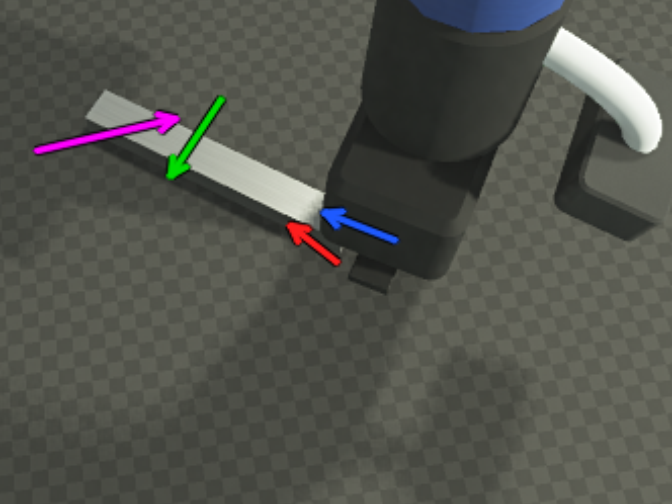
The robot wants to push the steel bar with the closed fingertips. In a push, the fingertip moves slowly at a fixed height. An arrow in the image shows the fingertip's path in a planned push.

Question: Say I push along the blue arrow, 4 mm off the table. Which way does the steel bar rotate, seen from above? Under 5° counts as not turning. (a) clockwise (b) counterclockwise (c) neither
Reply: c
